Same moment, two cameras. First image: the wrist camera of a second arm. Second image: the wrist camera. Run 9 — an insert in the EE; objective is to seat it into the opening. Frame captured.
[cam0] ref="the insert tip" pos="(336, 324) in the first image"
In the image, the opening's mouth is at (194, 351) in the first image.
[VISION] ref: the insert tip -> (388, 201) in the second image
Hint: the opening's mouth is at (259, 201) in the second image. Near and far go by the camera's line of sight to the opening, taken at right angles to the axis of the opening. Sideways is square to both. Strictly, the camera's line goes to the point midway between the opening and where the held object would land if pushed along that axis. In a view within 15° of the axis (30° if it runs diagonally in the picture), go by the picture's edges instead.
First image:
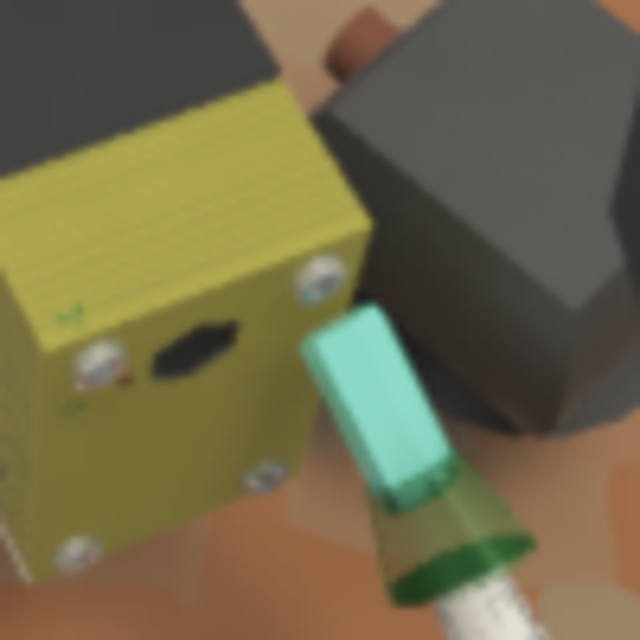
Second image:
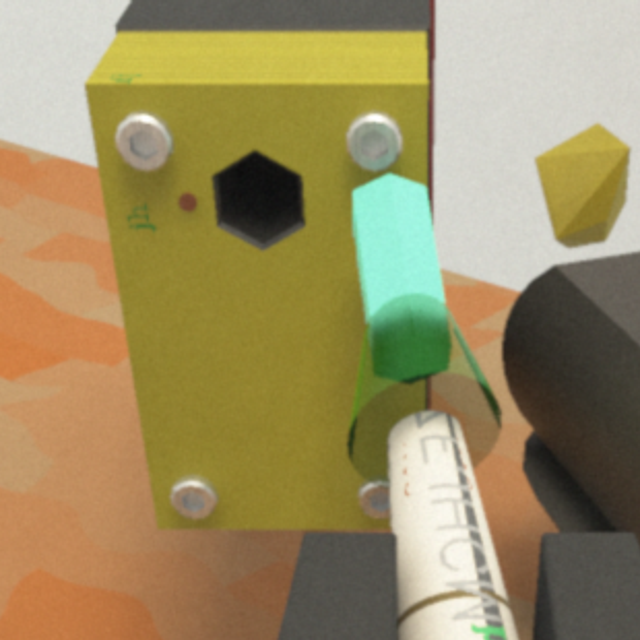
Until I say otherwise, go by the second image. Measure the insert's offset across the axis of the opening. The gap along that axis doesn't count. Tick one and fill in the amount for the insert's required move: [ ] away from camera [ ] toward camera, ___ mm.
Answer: Away from camera, 4.0 mm
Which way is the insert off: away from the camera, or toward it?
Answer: toward
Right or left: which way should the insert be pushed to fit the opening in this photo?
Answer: It should be pushed to the left.
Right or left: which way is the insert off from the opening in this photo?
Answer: It's off to the right.
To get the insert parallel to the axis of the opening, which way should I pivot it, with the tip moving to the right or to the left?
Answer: right
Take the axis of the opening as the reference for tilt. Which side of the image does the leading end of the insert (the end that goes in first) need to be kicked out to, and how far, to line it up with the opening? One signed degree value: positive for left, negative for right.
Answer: -13°
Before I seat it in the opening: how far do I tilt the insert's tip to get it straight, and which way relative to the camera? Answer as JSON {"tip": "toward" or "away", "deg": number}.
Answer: {"tip": "away", "deg": 27}
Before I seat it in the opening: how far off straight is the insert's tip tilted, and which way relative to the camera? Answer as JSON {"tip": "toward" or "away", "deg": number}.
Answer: {"tip": "toward", "deg": 27}
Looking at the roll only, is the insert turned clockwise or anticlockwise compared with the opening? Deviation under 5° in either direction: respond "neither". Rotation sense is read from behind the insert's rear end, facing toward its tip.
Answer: neither
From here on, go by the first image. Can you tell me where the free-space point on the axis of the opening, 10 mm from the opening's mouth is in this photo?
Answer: (239, 434)
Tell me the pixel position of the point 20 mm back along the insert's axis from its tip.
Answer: (425, 500)
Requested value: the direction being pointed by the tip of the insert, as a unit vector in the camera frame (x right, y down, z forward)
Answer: [-0.46, -0.89, 0.04]
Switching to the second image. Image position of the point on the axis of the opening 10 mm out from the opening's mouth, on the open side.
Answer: (249, 239)
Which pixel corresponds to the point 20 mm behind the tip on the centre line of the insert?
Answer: (413, 365)
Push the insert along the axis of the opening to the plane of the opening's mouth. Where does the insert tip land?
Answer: (388, 188)
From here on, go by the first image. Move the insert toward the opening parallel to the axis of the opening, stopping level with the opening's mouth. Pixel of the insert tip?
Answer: (319, 295)
